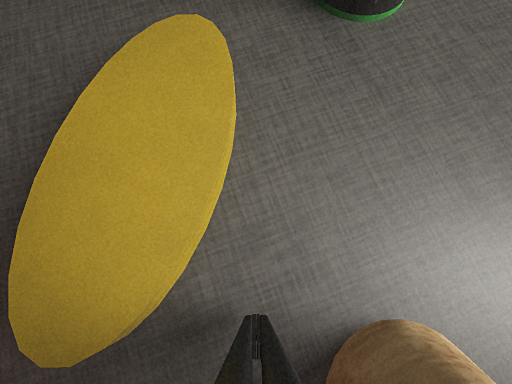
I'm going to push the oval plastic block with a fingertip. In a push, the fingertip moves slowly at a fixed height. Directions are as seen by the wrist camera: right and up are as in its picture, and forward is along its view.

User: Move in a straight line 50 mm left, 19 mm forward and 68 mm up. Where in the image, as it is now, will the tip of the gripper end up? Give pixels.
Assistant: (163, 175)

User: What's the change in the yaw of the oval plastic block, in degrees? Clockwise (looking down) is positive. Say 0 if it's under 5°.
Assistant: 0

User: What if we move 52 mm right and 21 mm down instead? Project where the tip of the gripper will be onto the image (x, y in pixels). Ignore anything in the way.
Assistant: (368, 366)

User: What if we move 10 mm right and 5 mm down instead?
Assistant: (278, 330)

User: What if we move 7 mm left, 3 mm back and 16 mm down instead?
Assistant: (241, 359)

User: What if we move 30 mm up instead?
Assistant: (256, 256)
